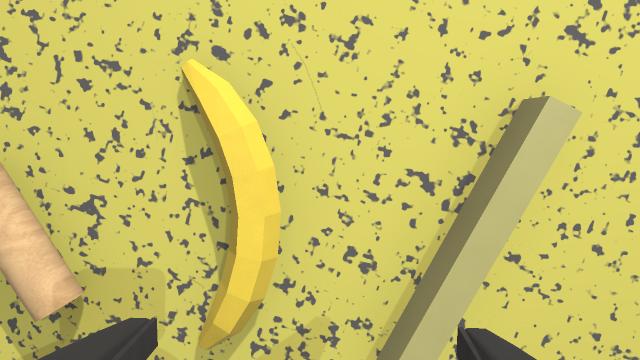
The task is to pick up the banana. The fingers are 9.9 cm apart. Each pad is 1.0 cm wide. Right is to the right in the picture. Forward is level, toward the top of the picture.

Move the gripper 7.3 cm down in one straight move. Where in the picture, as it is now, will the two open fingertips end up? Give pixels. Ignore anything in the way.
(218, 262) and (416, 267)

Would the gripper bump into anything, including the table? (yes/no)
no

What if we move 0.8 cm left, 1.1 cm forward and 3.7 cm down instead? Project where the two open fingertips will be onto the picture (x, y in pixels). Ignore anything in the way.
(174, 264) and (412, 270)

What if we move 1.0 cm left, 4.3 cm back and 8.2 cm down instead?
(206, 332) and (391, 338)
